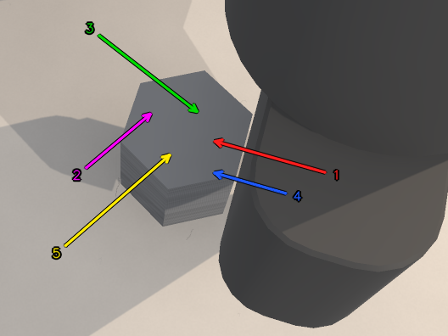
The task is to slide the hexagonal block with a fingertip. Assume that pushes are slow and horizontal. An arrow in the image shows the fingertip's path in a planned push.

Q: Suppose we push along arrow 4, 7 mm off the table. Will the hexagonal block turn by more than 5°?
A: No
